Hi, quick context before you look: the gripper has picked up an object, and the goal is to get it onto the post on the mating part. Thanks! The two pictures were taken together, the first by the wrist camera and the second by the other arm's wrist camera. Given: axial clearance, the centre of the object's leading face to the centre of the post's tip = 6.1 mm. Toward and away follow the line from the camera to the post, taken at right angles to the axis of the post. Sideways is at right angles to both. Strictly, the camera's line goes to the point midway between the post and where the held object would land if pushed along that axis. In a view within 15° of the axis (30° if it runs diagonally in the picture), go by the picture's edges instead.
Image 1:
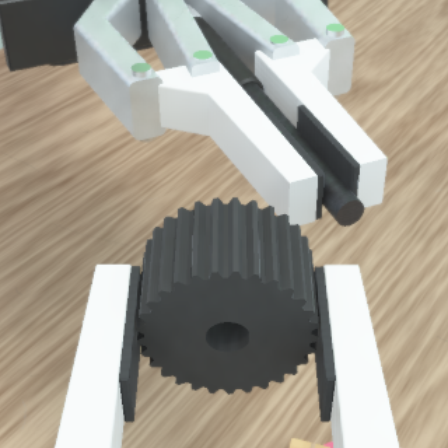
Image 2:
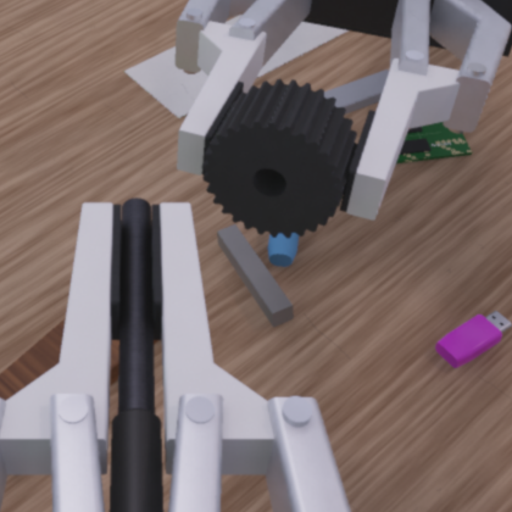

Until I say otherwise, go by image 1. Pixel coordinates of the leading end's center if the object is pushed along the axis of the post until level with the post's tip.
(215, 243)
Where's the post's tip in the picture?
(350, 213)
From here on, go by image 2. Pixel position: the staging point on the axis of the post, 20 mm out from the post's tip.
(136, 148)
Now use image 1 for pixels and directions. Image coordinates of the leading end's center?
(228, 262)
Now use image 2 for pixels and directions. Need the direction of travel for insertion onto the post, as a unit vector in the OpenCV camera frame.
[0.00, 0.68, -0.73]
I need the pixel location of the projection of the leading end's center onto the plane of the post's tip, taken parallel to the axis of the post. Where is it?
(273, 202)
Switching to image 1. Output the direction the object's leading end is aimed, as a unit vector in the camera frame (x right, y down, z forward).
[-0.01, -0.69, 0.72]
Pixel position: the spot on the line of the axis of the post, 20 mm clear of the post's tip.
(402, 274)
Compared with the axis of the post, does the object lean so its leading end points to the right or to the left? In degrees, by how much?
Right, 21°
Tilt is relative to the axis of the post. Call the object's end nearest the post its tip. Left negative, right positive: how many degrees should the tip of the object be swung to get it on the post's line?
-21°
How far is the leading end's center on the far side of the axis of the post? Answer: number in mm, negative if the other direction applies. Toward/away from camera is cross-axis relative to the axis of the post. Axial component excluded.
-16
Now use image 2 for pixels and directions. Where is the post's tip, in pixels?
(136, 208)
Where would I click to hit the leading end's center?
(269, 182)
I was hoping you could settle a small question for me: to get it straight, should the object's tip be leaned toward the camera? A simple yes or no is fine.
No
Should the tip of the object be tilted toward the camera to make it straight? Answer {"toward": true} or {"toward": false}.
{"toward": false}
